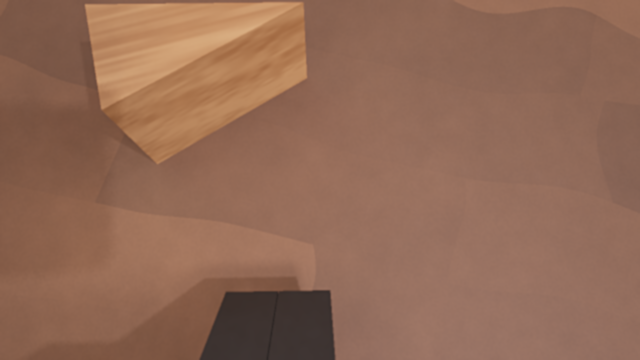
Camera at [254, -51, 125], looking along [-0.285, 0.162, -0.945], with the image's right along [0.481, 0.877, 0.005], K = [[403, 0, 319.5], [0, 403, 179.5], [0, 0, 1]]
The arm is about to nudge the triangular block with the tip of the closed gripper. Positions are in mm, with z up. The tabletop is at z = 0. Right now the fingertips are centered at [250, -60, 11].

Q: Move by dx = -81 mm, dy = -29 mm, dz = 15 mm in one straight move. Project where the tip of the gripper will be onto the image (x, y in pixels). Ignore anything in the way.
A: [52, 107]

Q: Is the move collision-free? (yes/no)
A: no

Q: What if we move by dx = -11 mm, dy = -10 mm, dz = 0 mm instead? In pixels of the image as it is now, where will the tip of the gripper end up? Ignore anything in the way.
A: [228, 306]

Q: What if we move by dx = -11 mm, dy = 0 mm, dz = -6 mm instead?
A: [265, 289]
